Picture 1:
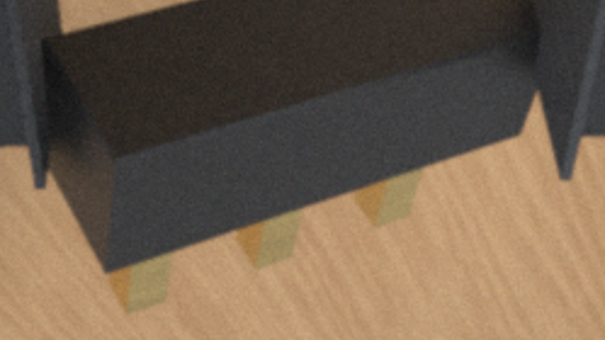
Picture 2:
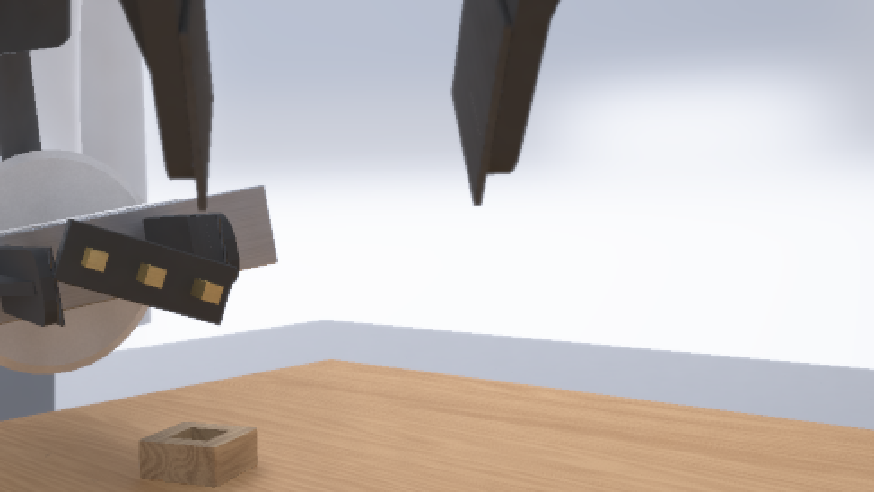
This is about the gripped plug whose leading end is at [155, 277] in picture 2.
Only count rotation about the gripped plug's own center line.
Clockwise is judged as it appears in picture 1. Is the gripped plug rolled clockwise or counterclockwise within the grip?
Counterclockwise
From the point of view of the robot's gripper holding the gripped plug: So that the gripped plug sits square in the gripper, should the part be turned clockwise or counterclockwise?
Clockwise
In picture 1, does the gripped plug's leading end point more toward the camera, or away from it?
Away
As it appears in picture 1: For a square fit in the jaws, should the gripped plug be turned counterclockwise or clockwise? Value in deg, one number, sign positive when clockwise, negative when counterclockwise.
+27
